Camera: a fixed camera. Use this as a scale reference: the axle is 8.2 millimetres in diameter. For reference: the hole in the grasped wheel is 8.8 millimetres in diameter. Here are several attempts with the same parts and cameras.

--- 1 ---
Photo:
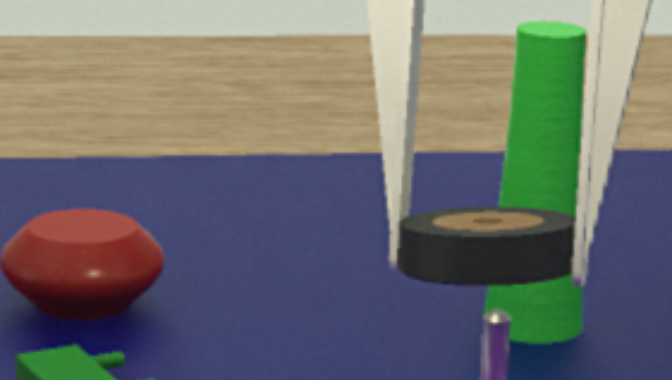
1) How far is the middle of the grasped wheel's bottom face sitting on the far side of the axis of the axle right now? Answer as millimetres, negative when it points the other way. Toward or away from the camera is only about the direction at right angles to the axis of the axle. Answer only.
-3.6

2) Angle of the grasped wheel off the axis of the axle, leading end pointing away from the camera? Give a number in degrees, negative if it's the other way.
-8

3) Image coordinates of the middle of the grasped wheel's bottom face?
(488, 269)

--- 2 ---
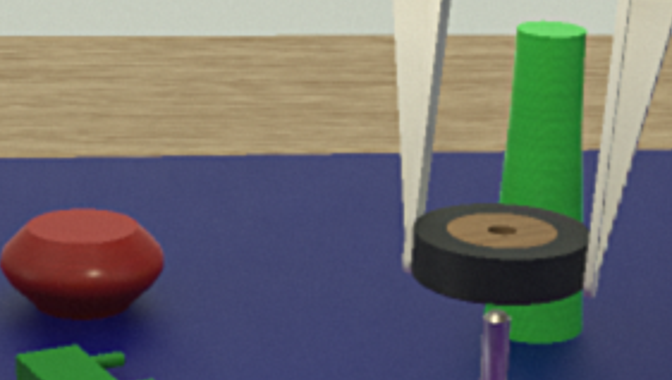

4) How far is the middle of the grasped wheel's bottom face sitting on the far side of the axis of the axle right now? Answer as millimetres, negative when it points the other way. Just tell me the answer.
0.0

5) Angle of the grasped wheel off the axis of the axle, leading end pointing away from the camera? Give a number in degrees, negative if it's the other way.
0

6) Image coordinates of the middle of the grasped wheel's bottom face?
(499, 276)

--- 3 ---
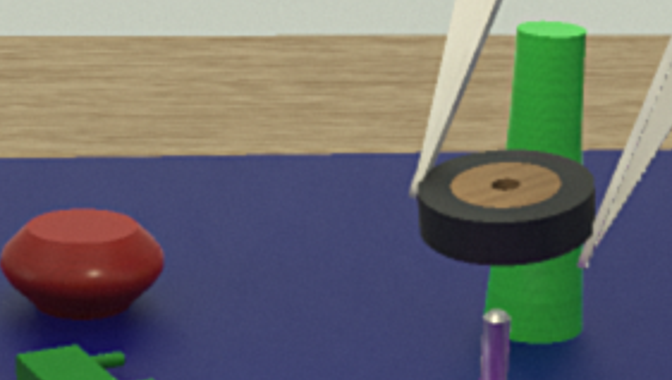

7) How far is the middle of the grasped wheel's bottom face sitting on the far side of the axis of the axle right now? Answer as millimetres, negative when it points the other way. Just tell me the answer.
9.3

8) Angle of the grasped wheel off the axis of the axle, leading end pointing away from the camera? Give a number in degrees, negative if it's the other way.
7

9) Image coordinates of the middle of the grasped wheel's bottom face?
(507, 228)
